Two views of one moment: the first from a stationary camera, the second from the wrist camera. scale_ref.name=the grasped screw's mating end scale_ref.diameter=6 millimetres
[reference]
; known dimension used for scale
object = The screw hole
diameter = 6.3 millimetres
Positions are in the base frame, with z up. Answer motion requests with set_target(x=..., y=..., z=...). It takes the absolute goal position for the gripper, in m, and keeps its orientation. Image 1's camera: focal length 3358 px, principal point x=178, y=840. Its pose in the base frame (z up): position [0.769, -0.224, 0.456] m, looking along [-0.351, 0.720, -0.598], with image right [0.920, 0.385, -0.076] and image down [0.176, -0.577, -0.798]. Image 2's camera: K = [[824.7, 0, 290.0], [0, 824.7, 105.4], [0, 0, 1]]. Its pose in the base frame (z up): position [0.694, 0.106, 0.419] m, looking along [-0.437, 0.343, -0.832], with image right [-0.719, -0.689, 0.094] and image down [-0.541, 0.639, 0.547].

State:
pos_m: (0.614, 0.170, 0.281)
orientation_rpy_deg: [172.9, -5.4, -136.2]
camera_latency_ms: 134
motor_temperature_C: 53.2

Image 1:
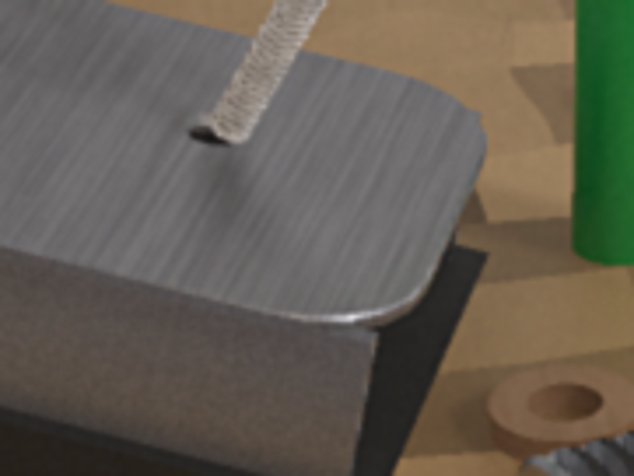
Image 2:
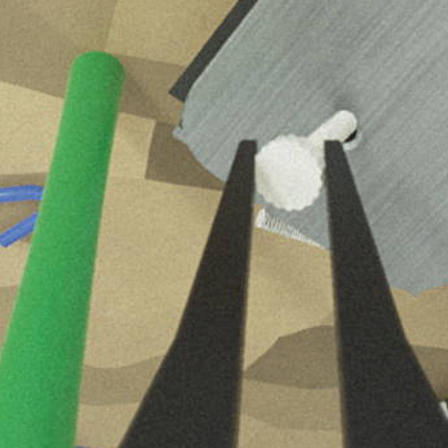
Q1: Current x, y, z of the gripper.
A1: (0.614, 0.170, 0.281)
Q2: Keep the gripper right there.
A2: set_target(x=0.614, y=0.170, z=0.281)
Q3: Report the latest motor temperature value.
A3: 53.2 C
